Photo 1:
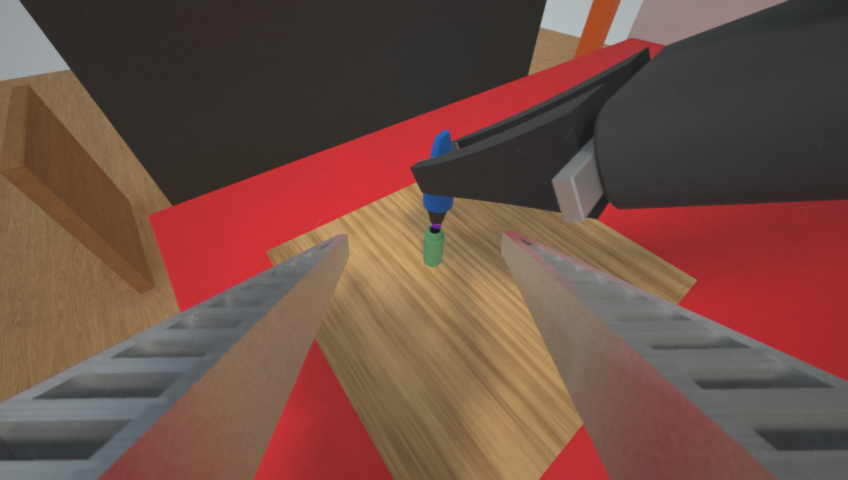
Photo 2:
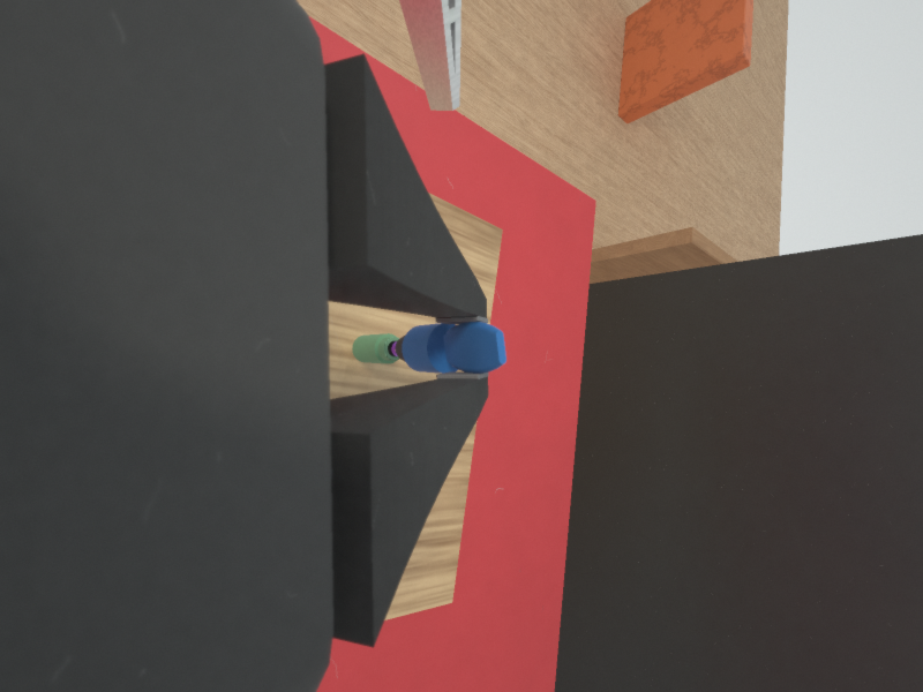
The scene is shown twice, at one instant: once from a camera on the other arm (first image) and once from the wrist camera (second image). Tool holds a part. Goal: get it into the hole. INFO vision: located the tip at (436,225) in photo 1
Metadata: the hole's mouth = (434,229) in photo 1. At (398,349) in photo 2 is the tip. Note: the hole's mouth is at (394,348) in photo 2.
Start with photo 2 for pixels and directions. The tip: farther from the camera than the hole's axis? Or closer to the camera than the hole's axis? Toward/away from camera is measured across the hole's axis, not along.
Closer
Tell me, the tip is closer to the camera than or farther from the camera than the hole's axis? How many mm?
Closer, 1.4 mm
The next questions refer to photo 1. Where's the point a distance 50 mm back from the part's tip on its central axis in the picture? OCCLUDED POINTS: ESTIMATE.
(439,173)
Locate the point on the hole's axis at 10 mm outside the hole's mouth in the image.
(435,220)
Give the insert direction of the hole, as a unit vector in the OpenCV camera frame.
[-0.02, 0.69, 0.72]
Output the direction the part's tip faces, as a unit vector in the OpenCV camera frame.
[-0.01, 0.69, 0.72]
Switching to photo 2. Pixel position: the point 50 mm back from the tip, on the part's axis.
(455,348)
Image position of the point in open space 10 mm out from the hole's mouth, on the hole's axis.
(404,348)
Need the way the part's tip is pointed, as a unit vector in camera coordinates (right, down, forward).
[-0.62, 0.01, 0.79]
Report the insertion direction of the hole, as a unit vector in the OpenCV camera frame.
[-0.61, 0.01, 0.79]
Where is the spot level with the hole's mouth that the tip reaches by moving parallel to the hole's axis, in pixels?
(392,349)
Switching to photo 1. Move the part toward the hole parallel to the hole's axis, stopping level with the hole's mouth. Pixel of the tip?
(436,230)
